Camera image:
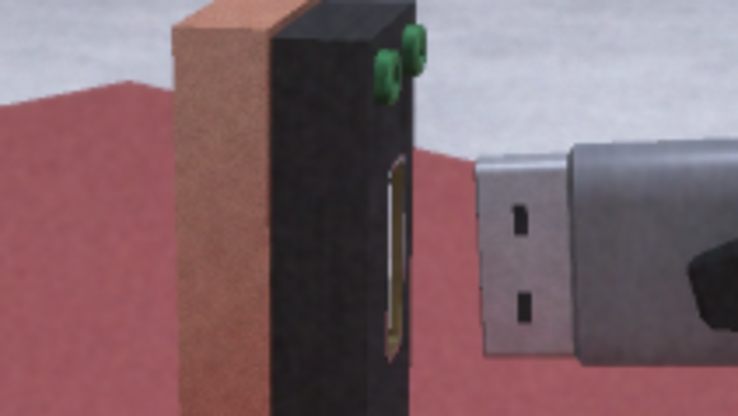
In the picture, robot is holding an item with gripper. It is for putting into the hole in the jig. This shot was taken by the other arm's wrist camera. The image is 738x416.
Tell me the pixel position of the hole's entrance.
(395, 258)
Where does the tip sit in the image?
(481, 257)
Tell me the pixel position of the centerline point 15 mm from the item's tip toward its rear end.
(610, 254)
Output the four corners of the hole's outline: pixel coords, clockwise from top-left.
(403, 156), (400, 339), (387, 361), (389, 173)
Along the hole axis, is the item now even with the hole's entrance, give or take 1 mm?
no
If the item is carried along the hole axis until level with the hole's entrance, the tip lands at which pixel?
(381, 249)
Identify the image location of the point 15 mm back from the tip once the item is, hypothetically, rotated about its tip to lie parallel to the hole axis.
(610, 266)
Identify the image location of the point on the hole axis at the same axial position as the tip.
(491, 266)
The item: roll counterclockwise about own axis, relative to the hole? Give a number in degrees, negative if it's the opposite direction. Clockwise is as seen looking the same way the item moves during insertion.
-4
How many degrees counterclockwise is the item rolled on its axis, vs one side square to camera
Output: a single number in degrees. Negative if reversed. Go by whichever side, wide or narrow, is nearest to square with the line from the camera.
13
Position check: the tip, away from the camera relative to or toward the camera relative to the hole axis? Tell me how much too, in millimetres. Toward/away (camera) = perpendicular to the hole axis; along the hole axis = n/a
Hard to tell from this view: probably between 14.0 mm toward and 4.0 mm toward. A closer look or another angle would help.
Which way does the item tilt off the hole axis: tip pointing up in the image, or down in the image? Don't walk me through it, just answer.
down
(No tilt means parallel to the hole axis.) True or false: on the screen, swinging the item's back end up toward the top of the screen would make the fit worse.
True
